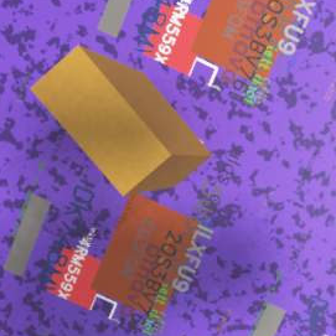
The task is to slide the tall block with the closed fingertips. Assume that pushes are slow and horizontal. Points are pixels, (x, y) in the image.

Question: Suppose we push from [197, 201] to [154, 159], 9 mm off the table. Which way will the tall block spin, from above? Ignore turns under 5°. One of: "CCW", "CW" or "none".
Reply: CW
